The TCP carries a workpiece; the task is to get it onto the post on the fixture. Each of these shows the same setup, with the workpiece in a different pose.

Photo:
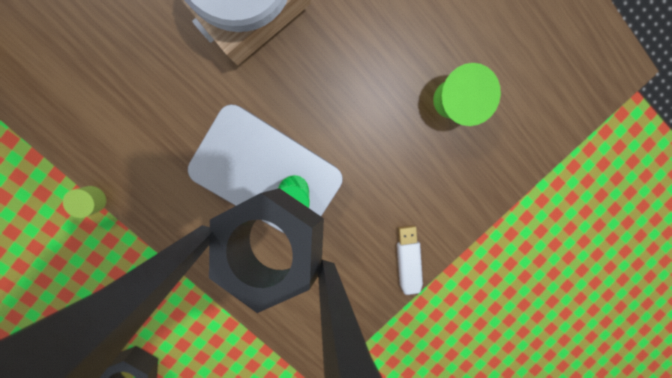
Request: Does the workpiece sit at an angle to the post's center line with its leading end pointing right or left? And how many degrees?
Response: right, 14.7°
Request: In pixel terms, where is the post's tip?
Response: [290, 204]
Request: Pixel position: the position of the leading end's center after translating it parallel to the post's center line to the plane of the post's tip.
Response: [287, 205]
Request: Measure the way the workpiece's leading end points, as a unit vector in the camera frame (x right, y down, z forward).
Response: [0.17, -0.08, 0.98]

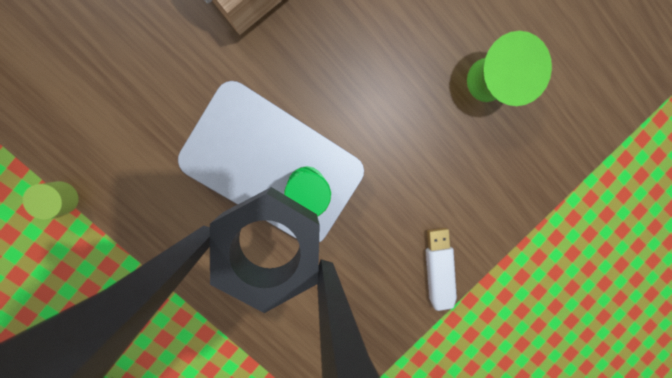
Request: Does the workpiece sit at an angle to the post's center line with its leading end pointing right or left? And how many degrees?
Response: left, 0.4°
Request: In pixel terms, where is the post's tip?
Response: [307, 196]
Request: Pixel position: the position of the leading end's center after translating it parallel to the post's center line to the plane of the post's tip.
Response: [274, 225]
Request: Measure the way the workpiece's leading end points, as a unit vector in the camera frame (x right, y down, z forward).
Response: [-0.11, -0.12, 0.99]
